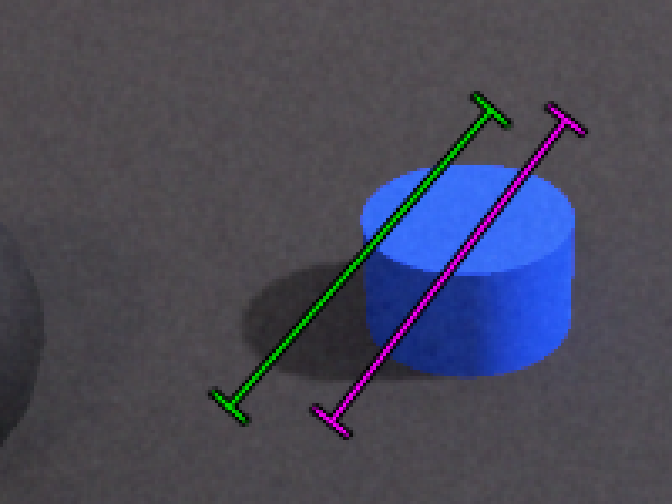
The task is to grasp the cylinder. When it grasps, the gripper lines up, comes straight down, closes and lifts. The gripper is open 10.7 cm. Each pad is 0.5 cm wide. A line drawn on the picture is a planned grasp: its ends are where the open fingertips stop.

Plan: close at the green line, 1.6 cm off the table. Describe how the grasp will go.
A finger catches its edge, and pushes it aside.
